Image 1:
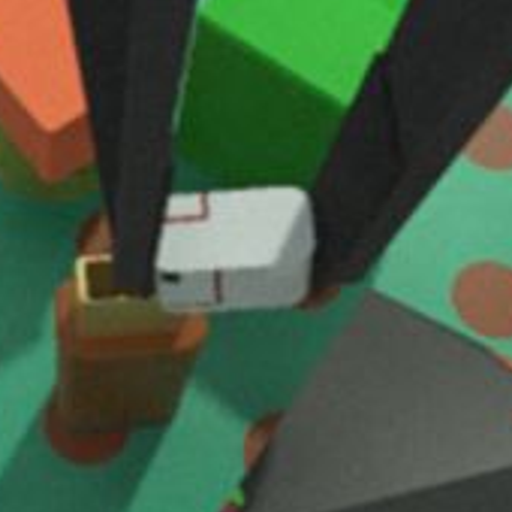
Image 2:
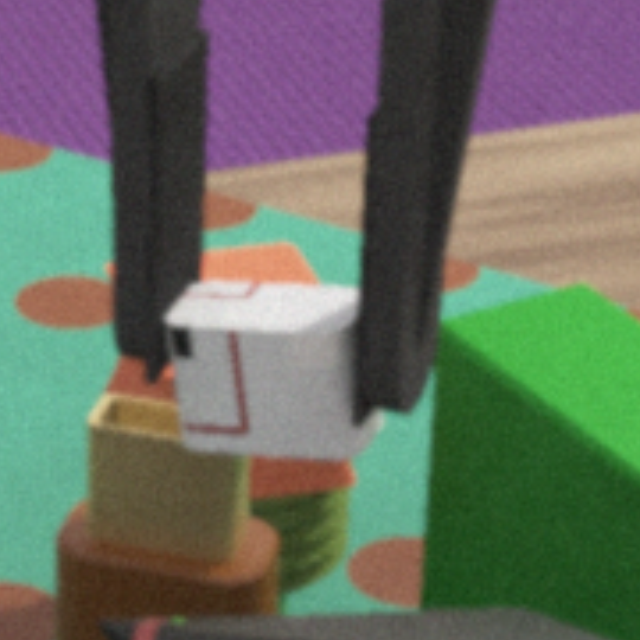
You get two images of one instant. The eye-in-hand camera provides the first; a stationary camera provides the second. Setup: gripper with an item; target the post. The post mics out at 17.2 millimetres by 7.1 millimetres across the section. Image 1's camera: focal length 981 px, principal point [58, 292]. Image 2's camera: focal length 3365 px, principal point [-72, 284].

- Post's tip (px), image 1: [136, 276]
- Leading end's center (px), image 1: [230, 274]
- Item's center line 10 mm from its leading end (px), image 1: [229, 246]
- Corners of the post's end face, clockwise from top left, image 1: [75, 258], [191, 249], [198, 294], [80, 303]
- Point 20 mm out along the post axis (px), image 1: [146, 214]
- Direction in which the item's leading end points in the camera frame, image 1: [0.17, 0.37, 0.91]
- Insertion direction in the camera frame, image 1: [0.01, 0.38, 0.93]
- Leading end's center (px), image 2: [283, 433]
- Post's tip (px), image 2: [169, 420]
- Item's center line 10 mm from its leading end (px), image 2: [272, 351]
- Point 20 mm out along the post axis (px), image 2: [172, 259]
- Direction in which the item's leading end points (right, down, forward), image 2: [0.16, 0.90, 0.40]
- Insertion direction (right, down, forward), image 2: [0.02, 0.89, 0.47]
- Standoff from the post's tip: 1.8 mm
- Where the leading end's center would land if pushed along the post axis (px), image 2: [282, 447]
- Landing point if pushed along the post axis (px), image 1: [228, 279]
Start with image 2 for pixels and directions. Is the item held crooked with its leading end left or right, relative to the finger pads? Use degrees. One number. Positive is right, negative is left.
9.0
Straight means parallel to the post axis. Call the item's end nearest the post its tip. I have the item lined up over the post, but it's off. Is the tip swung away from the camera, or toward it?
Toward the camera.
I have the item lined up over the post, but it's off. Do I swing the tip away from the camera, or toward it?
Away from the camera.
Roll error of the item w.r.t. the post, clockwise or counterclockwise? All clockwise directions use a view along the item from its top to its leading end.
Clockwise
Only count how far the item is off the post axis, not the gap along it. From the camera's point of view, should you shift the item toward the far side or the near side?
The far side
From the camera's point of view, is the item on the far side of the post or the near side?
The near side
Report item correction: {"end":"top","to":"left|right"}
{"end":"top","to":"right"}
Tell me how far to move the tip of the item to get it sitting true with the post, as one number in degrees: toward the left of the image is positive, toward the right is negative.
8.6°
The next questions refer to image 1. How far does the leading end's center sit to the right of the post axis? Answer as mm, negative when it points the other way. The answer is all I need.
13.0
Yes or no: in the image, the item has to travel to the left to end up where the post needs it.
Yes
